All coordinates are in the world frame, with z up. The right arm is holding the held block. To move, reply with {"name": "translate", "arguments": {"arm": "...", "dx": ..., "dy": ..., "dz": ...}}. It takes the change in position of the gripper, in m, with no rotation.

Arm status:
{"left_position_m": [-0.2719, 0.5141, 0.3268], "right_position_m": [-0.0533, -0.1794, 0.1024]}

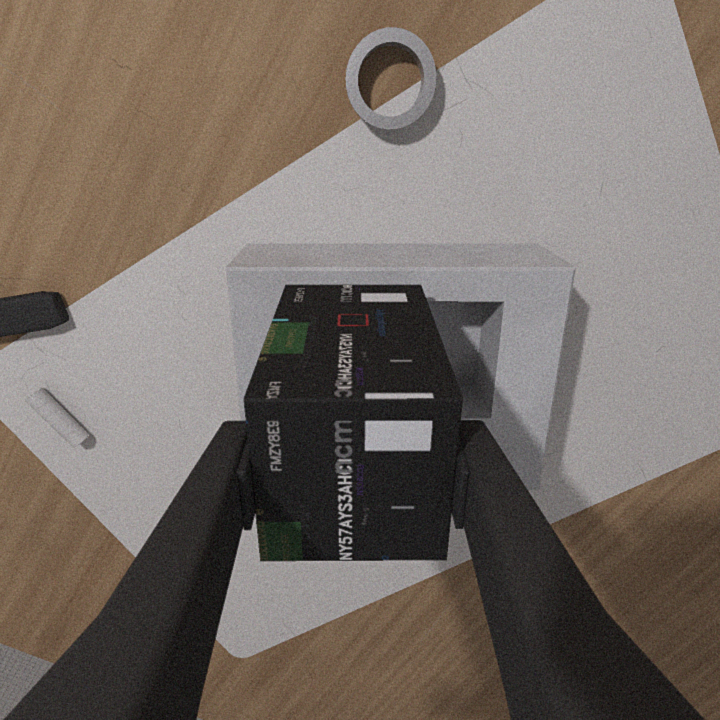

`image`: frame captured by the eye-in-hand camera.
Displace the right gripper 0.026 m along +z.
{"name": "translate", "arguments": {"arm": "right", "dx": 0.0000, "dy": 0.0000, "dz": 0.0260}}
